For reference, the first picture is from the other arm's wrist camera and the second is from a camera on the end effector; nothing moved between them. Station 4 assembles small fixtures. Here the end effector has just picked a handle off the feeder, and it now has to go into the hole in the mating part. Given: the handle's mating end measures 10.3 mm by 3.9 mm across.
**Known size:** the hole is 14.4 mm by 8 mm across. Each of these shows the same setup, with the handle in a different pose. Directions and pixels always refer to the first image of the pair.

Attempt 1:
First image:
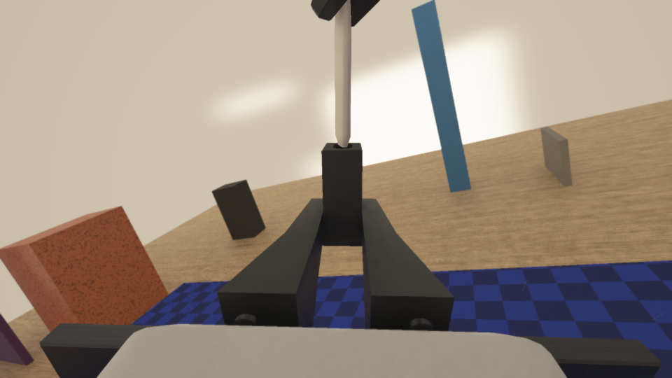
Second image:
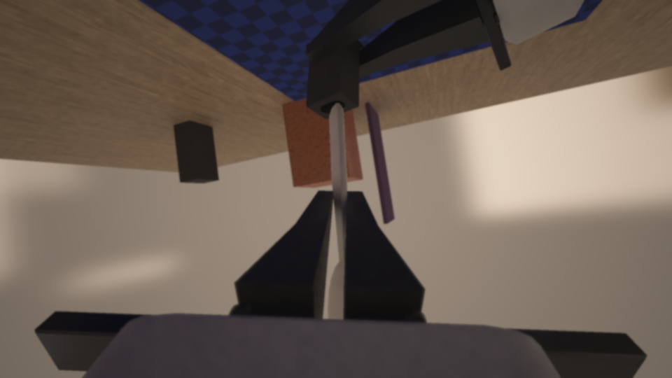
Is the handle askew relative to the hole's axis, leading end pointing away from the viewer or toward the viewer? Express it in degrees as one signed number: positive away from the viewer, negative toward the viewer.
6
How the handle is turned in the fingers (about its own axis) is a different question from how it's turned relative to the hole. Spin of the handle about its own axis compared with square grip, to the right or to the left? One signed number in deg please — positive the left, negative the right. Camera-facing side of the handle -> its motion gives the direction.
31
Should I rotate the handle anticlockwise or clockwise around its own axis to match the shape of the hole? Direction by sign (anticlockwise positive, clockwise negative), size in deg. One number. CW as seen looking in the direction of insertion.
-22
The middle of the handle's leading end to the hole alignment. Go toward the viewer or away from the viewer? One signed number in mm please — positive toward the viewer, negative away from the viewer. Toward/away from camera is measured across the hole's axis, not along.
-2.3
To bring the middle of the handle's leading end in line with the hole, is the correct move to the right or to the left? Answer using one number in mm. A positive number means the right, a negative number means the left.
0.1
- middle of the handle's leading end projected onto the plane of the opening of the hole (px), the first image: (342, 146)
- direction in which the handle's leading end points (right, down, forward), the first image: [0.01, 0.93, 0.37]

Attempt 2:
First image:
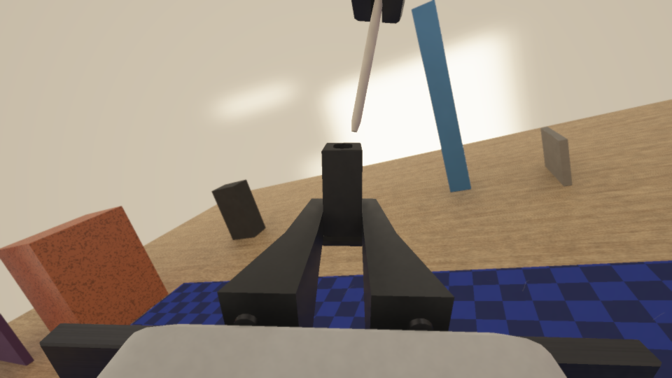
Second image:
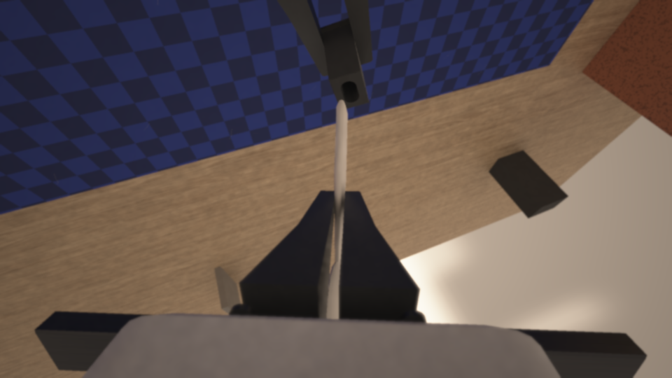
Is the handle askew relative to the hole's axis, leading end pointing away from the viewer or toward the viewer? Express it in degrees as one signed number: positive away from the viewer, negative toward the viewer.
-9
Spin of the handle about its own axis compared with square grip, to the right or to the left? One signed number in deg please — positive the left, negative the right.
-13
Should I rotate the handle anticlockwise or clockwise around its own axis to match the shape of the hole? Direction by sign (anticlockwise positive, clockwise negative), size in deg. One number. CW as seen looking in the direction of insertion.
1
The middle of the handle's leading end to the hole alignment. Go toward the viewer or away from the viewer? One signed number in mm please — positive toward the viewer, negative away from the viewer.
-0.2
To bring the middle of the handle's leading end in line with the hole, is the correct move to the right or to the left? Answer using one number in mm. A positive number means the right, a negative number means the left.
-4.7
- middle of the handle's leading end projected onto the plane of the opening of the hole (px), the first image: (354, 145)
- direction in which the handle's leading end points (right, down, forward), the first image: [-0.18, 0.97, 0.13]

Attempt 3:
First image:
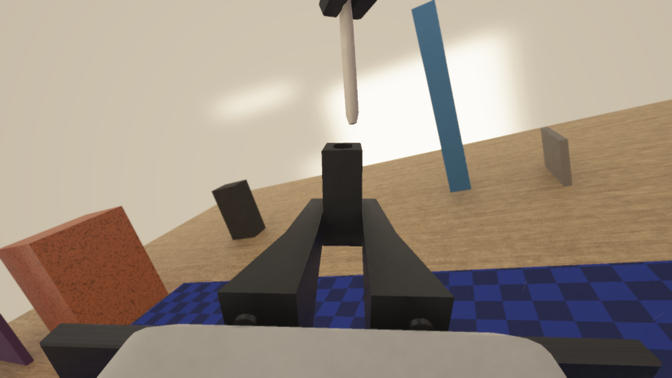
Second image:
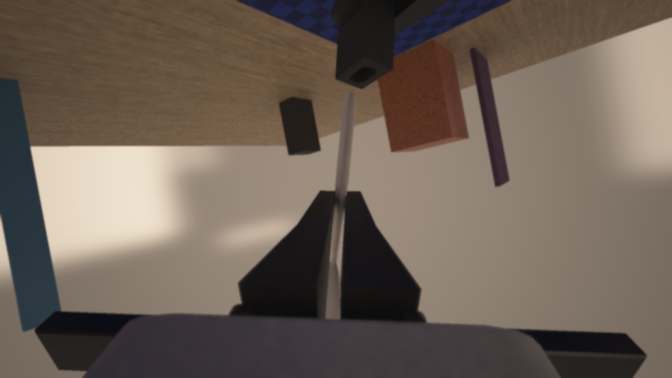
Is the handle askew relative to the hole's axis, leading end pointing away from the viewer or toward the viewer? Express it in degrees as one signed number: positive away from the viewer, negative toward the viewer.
-11
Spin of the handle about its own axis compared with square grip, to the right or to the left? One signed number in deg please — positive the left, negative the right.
19
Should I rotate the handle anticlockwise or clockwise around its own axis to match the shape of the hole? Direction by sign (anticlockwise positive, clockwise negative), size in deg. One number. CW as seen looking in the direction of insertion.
-15
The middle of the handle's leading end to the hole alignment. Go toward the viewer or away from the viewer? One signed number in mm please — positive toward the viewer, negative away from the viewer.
3.0
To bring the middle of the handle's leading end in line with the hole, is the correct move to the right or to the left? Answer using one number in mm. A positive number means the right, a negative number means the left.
-4.2
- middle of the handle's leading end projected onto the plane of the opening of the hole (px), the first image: (352, 144)
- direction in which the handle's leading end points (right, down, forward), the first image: [0.07, 0.99, 0.10]

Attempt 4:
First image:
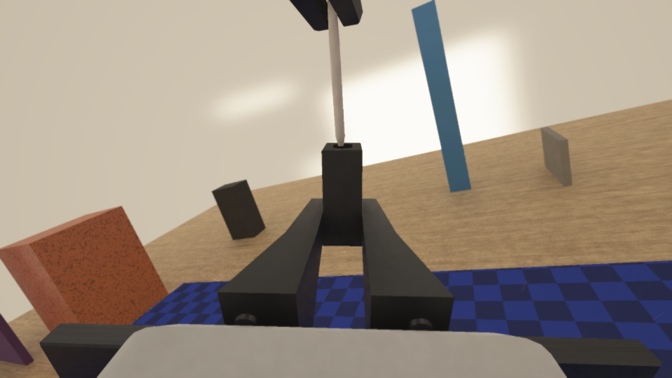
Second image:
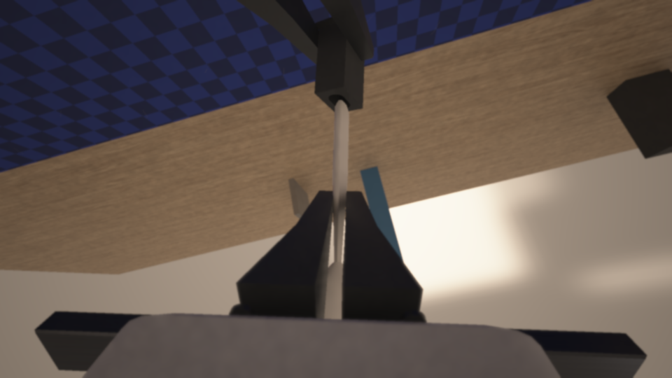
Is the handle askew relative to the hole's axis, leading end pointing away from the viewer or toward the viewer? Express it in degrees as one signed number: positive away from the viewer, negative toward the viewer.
3
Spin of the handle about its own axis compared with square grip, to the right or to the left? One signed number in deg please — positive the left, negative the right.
-27
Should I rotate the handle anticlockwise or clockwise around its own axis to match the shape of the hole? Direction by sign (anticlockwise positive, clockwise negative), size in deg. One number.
-2
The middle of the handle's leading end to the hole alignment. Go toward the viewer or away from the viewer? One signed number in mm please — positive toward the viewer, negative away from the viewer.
1.4
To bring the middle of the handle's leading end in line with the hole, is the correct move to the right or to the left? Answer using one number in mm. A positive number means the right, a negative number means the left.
0.8
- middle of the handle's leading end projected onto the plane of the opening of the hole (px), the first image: (340, 145)
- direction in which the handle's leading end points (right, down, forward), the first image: [0.07, 0.94, 0.33]

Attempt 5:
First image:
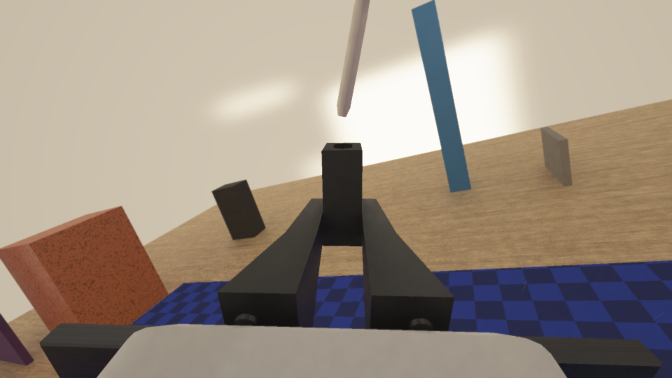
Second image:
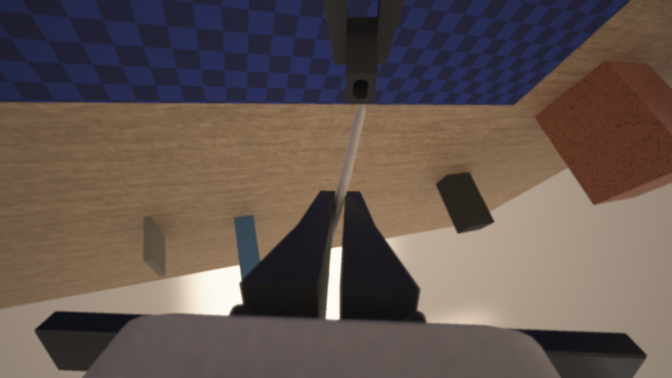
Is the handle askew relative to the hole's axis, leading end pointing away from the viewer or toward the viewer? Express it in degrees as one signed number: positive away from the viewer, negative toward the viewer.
-3
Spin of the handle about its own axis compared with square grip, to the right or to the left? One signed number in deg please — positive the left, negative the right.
14
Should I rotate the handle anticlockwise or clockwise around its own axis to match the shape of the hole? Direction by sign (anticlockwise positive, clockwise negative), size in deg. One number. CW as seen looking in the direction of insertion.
15
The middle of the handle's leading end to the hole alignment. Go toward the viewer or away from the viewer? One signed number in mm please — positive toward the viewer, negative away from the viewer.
0.1
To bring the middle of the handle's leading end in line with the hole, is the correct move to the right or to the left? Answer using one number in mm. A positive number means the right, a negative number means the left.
0.3
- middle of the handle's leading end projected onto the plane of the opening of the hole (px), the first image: (342, 145)
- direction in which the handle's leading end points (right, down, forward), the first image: [-0.18, 0.96, 0.22]

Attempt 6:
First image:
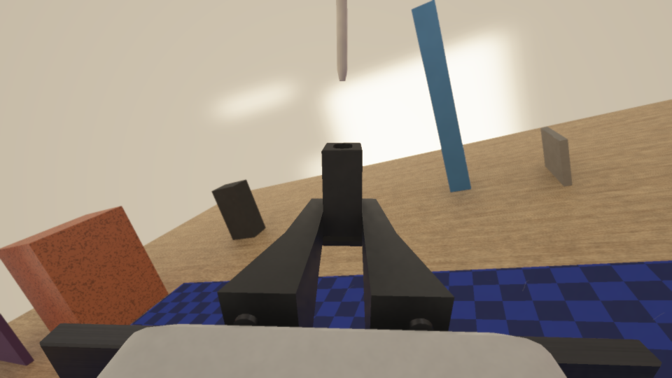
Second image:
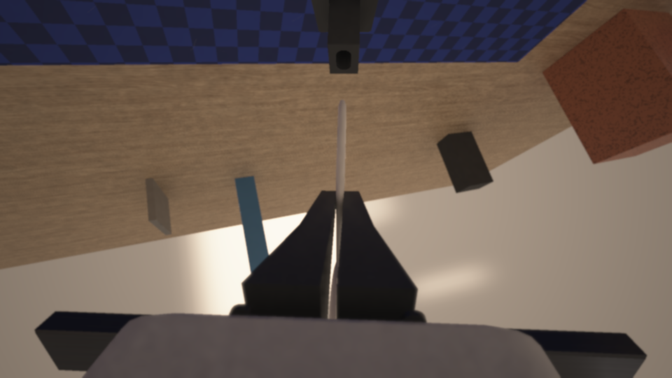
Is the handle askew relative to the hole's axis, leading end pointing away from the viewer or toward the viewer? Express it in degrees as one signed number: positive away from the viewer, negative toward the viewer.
0
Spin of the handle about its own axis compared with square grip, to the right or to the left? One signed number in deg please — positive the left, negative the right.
0
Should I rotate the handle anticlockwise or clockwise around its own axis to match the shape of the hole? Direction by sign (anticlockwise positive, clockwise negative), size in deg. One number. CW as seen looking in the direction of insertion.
0
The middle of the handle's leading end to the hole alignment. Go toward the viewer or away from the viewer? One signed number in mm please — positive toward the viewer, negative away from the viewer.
0.0
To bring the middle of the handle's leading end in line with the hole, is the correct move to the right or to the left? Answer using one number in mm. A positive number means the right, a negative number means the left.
0.0
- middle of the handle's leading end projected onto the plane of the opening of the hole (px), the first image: (342, 145)
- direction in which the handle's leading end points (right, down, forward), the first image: [0.01, 0.96, 0.28]
